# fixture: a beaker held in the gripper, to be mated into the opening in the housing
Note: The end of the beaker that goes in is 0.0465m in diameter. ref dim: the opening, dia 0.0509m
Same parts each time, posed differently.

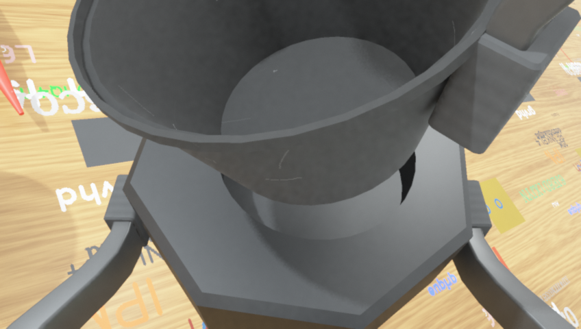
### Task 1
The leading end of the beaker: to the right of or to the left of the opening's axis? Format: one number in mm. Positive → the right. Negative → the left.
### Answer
-0.9
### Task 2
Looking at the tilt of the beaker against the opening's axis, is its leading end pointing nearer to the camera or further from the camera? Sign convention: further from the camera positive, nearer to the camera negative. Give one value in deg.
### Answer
2
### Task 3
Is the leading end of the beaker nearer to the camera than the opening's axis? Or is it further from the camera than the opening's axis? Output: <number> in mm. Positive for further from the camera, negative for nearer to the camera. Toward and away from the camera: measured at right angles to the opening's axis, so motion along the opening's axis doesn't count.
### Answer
-2.9
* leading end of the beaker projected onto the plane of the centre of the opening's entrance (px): (312, 156)
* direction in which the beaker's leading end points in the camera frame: [0.24, 0.53, 0.82]
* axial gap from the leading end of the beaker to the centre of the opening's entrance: 17.9 mm

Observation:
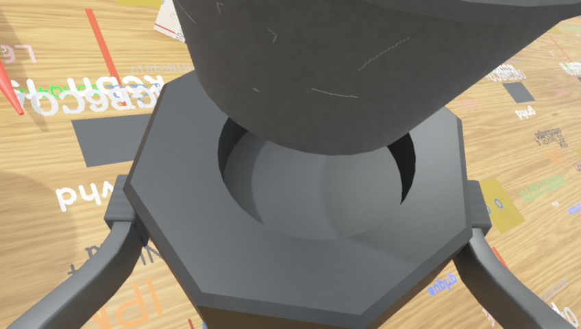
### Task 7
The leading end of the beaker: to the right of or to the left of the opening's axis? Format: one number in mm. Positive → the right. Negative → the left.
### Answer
-3.1
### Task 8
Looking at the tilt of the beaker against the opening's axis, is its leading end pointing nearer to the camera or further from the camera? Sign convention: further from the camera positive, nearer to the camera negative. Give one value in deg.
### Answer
-4
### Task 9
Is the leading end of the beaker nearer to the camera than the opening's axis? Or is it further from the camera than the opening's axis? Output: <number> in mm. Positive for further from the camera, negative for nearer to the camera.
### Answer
-1.9
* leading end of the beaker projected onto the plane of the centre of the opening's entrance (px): (303, 152)
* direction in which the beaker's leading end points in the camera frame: [-0.20, 0.57, 0.80]
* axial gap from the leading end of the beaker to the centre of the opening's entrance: 32.1 mm

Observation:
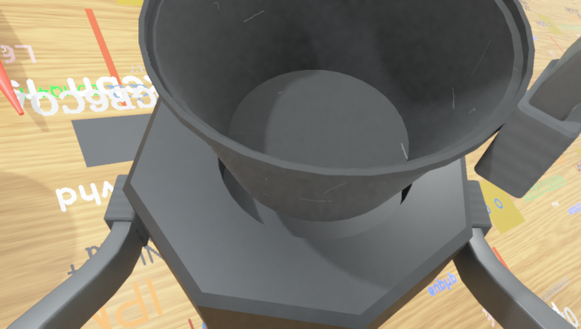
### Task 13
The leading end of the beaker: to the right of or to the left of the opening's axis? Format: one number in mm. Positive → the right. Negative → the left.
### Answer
0.0
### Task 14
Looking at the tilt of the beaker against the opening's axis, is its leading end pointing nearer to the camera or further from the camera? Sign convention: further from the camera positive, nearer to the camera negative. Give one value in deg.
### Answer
0
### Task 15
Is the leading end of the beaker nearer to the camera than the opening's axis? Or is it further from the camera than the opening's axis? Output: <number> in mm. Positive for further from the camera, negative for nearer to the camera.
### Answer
0.0
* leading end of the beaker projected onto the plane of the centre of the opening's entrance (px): (316, 148)
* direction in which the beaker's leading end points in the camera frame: [-0.02, 0.54, 0.84]
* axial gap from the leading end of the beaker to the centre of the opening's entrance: 4.7 mm

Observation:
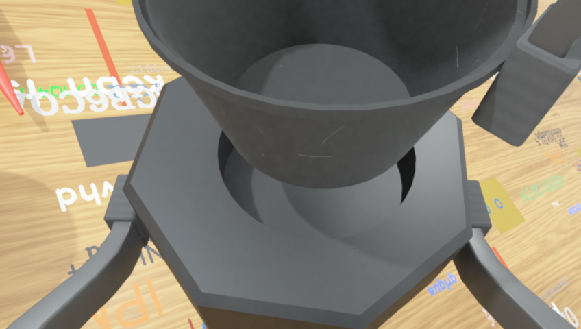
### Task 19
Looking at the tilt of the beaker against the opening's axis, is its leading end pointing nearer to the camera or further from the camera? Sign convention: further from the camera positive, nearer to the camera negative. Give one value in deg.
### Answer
-1
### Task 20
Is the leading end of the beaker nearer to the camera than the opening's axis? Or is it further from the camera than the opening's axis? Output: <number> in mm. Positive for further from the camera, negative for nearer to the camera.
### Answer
4.5
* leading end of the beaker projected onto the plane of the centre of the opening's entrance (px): (316, 134)
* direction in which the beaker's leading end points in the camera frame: [0.02, 0.57, 0.82]
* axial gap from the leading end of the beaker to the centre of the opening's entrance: 10.6 mm

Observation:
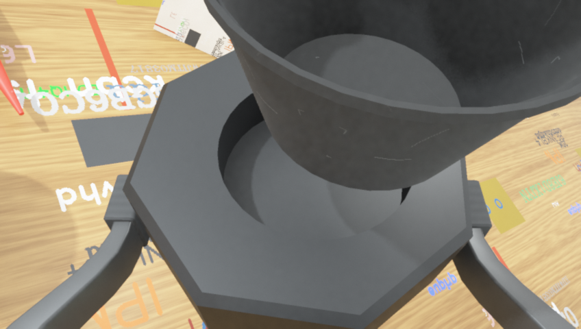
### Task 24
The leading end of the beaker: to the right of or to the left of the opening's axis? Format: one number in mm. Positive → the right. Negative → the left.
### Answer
9.1
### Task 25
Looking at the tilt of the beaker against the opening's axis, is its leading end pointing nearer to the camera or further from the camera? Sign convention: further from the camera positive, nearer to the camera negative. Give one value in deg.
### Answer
-1
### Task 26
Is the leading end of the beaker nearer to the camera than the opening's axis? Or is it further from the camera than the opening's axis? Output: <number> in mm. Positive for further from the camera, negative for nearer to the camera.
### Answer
3.3
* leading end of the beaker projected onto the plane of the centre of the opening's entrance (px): (353, 144)
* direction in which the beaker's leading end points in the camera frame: [-0.06, 0.55, 0.84]
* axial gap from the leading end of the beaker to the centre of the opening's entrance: 16.3 mm
